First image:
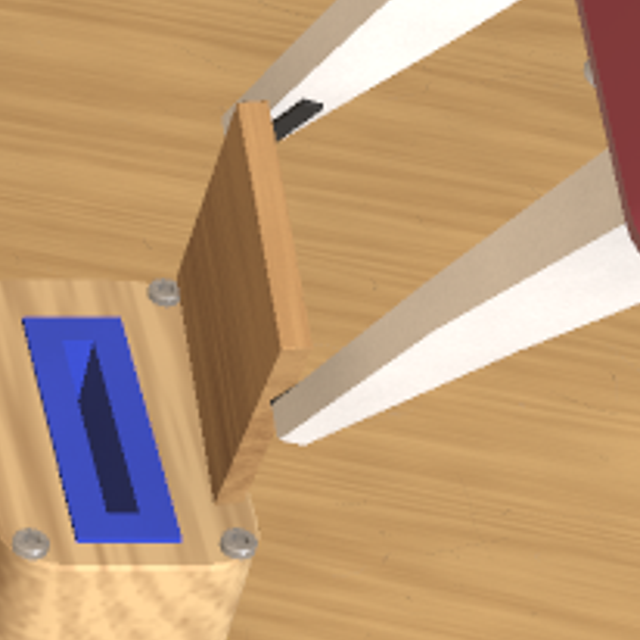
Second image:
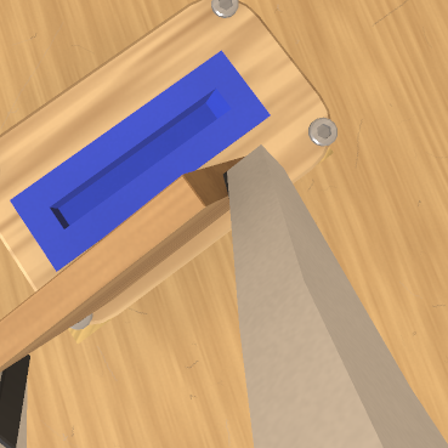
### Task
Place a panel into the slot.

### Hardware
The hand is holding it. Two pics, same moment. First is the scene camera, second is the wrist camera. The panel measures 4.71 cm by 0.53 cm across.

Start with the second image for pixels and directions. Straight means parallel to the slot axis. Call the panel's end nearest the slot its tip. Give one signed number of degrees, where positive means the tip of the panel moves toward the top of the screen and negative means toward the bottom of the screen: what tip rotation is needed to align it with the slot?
-7

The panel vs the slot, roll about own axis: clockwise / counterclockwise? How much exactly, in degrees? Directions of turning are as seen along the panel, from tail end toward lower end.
1° counterclockwise

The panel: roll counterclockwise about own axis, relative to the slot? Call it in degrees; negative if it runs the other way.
1

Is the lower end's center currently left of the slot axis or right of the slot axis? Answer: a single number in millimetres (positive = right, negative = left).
9.2

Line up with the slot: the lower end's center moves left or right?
Left

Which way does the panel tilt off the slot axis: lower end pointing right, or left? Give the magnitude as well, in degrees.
20° right

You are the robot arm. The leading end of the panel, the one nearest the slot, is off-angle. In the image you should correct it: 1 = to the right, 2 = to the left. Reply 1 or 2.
2

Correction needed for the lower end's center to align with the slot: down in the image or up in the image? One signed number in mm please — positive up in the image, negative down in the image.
15.7

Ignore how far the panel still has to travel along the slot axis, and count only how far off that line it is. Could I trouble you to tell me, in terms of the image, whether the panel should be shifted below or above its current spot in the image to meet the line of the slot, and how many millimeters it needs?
Above, 15.7 mm
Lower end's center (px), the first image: (208, 389)
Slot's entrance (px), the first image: (99, 424)
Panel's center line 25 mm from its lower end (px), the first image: (234, 324)
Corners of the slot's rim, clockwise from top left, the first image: (62, 339), (93, 339), (139, 513), (106, 513)
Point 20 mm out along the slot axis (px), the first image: (121, 342)
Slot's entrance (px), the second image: (141, 157)
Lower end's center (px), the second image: (185, 227)
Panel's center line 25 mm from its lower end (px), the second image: (148, 247)
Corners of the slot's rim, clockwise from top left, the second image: (49, 207), (216, 88), (231, 108), (64, 229)
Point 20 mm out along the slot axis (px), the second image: (143, 150)
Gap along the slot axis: 10.2 mm
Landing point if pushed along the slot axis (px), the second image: (182, 227)
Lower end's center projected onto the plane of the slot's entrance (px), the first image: (196, 430)
